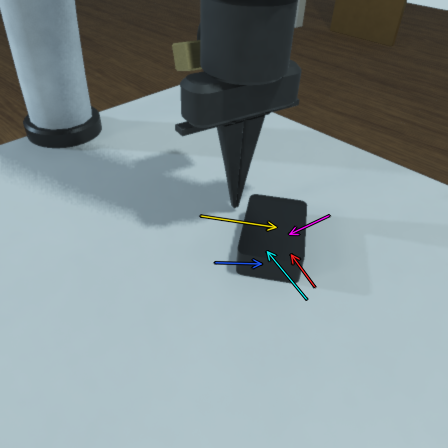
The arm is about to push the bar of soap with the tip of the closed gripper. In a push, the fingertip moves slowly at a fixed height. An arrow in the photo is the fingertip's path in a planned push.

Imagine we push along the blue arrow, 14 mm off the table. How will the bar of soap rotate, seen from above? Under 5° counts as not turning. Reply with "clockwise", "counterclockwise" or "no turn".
counterclockwise
